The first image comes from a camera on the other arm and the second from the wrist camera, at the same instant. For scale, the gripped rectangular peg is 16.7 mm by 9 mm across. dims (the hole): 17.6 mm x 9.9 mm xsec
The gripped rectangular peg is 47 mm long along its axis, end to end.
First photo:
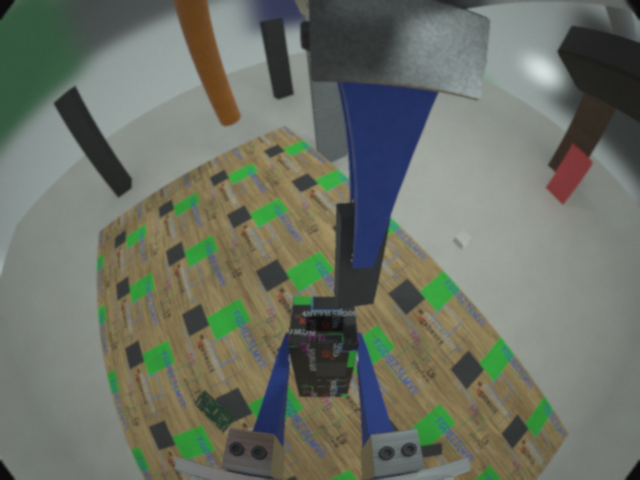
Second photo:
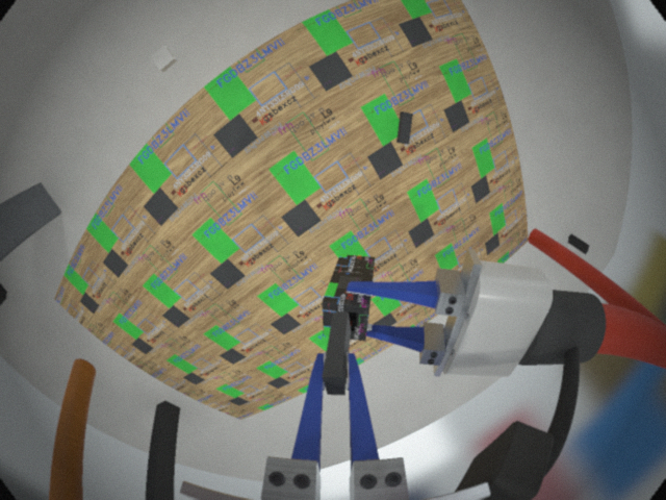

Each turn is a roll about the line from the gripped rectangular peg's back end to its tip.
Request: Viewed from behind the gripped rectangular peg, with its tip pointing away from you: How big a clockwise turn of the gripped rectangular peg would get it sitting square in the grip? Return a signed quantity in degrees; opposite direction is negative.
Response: 8
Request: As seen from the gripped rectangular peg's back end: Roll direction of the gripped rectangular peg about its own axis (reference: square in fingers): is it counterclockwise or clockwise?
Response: counterclockwise
